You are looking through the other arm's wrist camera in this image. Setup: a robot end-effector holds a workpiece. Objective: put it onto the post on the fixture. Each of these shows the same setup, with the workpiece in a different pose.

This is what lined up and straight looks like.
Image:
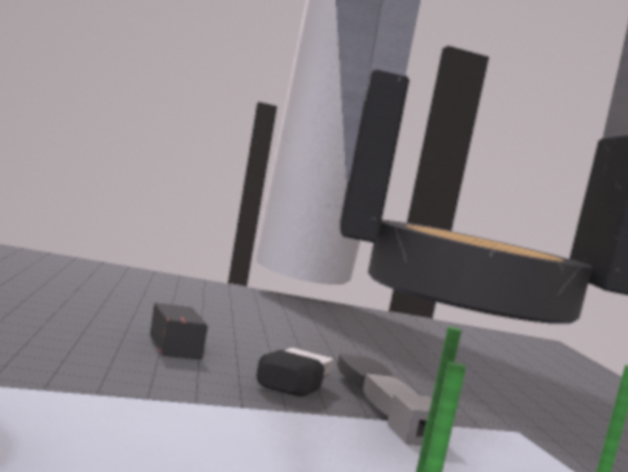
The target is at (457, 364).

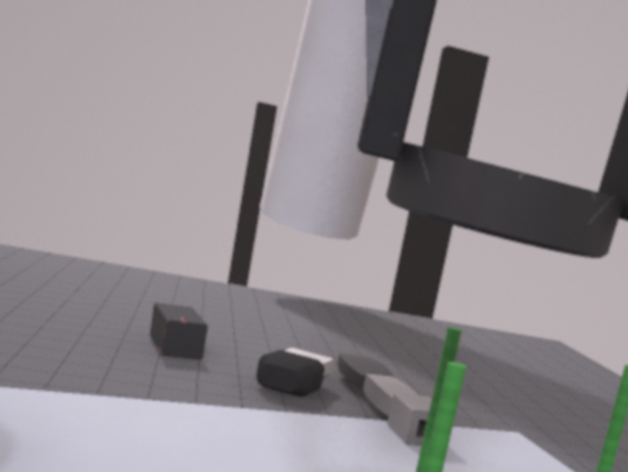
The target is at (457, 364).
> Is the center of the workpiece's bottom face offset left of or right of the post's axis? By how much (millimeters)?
1 mm right

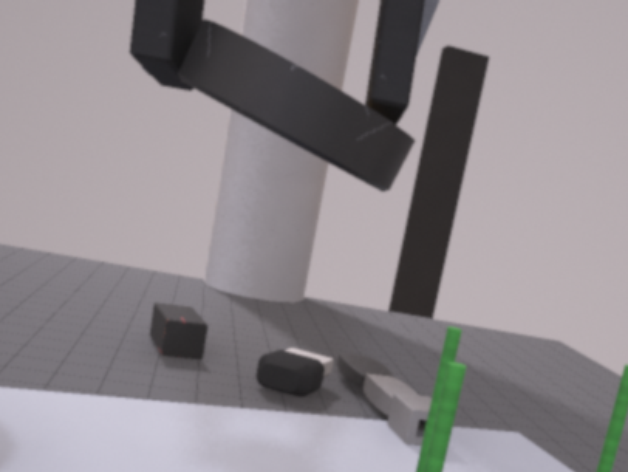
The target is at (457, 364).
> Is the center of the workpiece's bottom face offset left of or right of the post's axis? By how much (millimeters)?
34 mm left

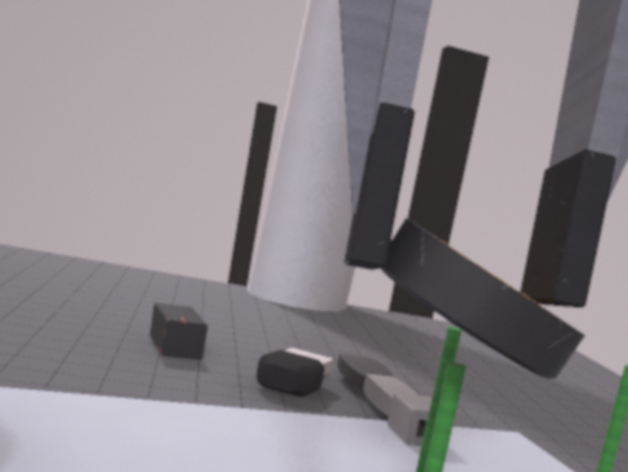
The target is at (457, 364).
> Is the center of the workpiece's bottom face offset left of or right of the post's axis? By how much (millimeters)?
0 mm

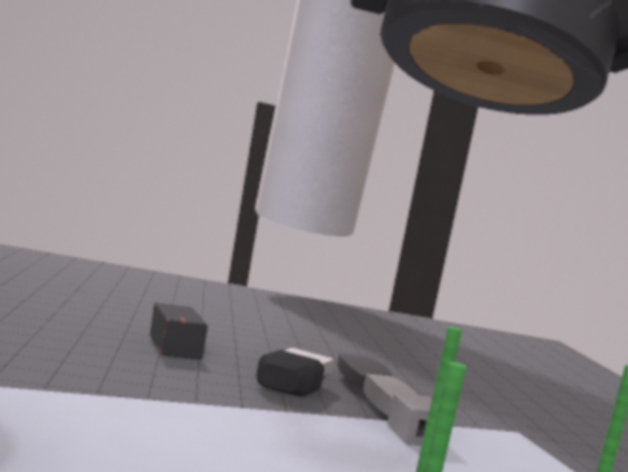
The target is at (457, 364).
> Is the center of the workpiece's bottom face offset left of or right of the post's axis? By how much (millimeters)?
5 mm left

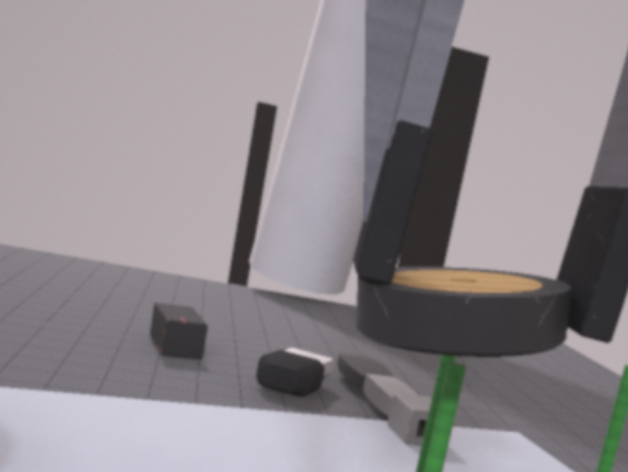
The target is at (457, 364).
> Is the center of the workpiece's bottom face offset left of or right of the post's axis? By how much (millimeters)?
1 mm left

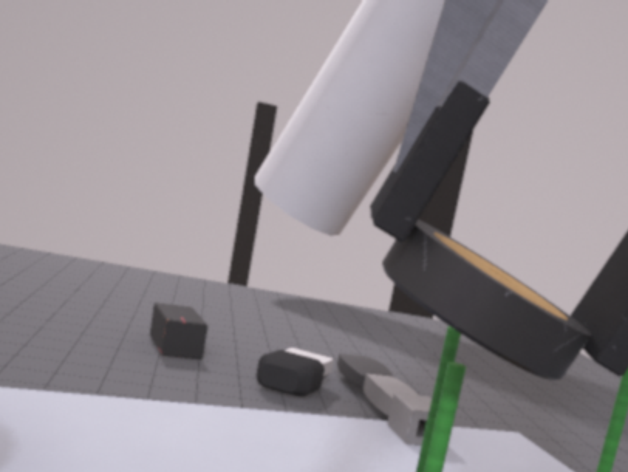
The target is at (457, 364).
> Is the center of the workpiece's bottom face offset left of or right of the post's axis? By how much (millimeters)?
1 mm right

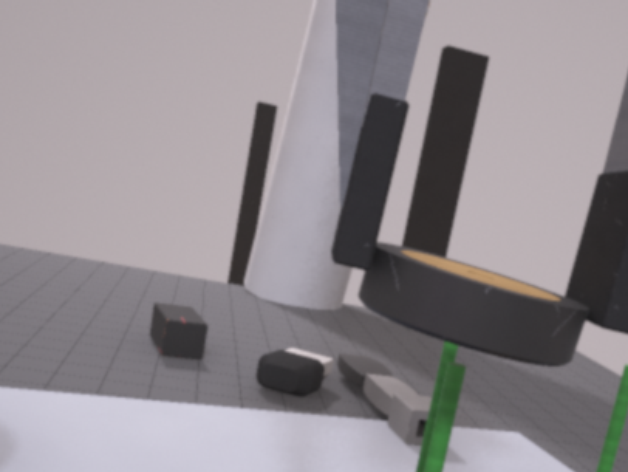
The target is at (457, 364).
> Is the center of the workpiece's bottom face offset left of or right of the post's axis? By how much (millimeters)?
0 mm
